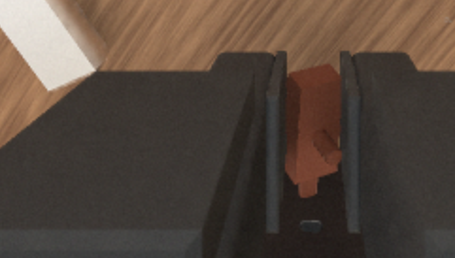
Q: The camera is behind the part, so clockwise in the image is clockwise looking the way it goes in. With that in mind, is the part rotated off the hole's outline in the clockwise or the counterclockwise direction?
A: It's rotated off in the counterclockwise direction.
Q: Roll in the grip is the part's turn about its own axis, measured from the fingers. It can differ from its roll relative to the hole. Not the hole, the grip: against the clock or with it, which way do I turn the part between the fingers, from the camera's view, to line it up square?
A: with
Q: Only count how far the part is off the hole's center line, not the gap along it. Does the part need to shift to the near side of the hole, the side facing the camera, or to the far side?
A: near
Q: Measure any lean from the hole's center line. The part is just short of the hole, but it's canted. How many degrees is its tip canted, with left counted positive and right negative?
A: +3.2°
